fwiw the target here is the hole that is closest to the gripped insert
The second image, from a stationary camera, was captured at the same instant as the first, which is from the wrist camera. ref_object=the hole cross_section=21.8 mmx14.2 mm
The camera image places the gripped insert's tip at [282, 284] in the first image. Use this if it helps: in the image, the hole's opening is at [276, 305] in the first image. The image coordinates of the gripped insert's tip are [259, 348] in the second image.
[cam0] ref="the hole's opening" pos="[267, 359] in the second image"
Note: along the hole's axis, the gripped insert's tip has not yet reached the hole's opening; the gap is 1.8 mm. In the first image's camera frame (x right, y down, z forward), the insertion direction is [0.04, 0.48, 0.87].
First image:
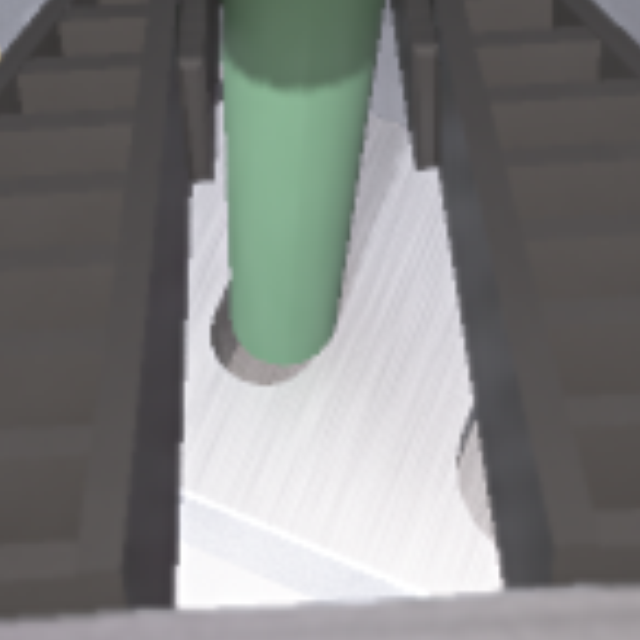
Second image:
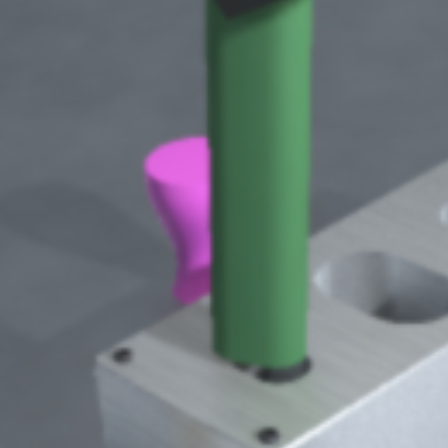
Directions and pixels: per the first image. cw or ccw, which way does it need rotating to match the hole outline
cw
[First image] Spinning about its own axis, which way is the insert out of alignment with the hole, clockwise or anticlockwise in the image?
It's out anticlockwise.
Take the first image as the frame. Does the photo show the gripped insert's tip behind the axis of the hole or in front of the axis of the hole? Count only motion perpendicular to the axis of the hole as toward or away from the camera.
Behind
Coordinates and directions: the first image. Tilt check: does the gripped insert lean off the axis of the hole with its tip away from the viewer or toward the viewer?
Away
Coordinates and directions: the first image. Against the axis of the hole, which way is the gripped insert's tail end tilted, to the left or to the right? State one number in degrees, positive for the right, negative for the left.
3
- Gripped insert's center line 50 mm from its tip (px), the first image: [291, 129]
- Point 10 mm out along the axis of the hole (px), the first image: [273, 278]
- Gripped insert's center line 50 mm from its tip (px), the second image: [258, 140]
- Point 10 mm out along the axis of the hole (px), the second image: [264, 320]
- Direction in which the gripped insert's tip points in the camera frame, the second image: [0.06, 0.85, 0.53]
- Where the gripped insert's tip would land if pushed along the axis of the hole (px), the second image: [259, 355]
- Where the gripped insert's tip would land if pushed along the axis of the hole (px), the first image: [283, 289]
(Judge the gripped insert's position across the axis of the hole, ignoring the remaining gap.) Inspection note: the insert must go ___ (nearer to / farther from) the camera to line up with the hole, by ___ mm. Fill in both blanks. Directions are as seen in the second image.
Nearer to, 1.7 mm
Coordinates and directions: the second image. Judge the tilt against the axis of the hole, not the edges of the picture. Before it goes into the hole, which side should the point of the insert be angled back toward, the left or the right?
It should be angled back toward the right.
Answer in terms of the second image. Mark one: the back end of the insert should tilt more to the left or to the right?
left
